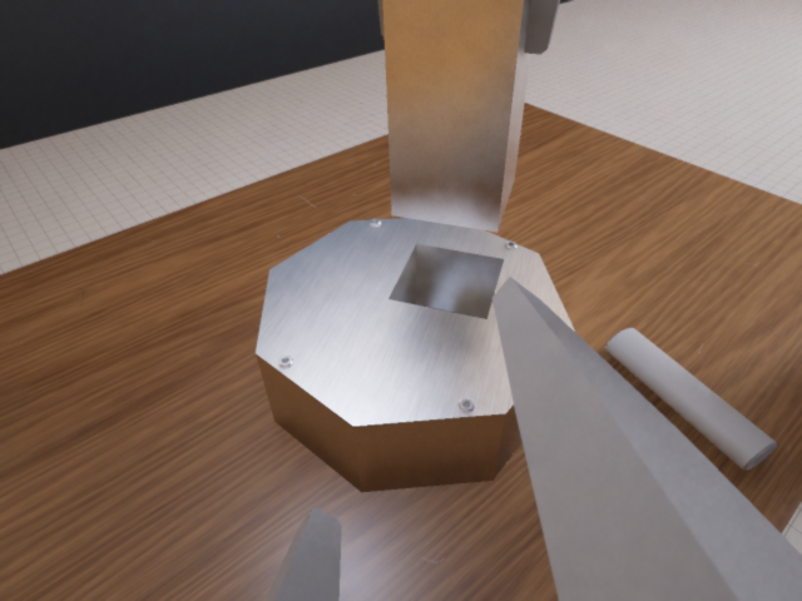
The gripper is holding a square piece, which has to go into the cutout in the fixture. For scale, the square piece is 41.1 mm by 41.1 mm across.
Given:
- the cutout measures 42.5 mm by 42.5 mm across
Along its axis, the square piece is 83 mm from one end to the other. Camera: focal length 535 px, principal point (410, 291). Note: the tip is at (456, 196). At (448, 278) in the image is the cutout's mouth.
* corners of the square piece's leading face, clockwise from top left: (421, 166), (514, 179), (497, 232), (391, 215)
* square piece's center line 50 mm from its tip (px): (462, 69)
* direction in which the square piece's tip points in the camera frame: [0.01, 0.76, 0.65]
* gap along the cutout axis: 0.0387 m
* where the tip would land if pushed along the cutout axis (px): (451, 271)
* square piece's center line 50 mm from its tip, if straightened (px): (464, 69)

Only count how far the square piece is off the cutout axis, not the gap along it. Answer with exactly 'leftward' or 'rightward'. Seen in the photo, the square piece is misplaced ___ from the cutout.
rightward

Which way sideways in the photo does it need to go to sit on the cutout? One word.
left

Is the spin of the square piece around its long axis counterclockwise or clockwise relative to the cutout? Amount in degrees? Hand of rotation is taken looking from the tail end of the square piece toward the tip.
0°

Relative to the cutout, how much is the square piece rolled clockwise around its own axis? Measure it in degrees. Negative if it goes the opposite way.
0

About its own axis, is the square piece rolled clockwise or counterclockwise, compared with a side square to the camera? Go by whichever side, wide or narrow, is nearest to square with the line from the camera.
clockwise

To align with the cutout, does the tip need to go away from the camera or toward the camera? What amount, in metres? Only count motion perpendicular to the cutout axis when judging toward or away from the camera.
toward, 0.0050 m

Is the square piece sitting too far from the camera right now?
Yes
